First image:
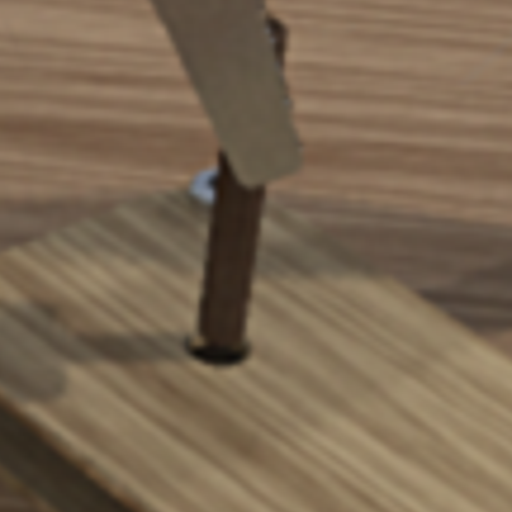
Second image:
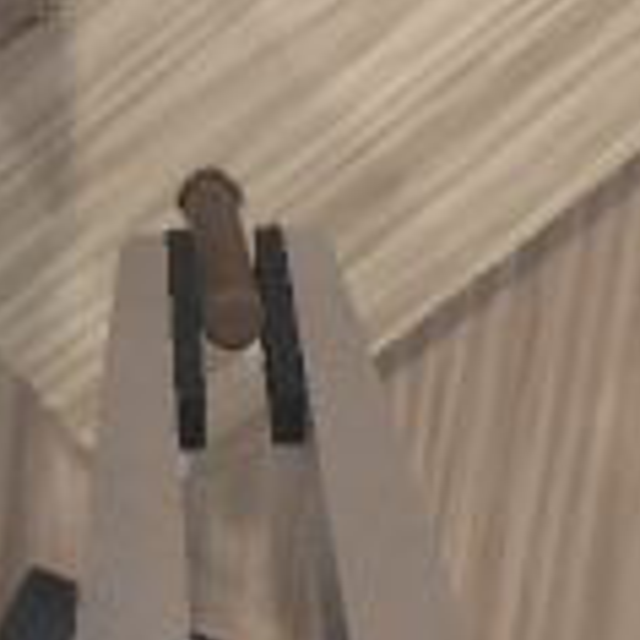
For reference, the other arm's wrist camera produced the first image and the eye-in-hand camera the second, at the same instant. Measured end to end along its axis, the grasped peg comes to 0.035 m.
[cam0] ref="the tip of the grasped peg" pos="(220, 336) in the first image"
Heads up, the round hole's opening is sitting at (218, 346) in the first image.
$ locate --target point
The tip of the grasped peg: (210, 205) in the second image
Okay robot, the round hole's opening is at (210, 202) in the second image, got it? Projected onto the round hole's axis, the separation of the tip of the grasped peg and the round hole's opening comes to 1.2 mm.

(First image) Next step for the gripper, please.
It's lined up and straight, so slide it straight in.
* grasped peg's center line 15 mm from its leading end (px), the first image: (237, 208)
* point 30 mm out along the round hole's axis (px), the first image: (254, 84)
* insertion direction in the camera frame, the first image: [-0.01, 0.77, 0.64]
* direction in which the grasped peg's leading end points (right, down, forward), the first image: [-0.01, 0.77, 0.64]
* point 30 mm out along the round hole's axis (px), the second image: (231, 297)
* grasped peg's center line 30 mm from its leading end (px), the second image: (229, 301)
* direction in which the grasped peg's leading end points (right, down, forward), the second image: [-0.10, -0.15, 0.98]
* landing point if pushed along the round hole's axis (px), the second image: (210, 202)
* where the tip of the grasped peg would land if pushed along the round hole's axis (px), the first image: (218, 346)
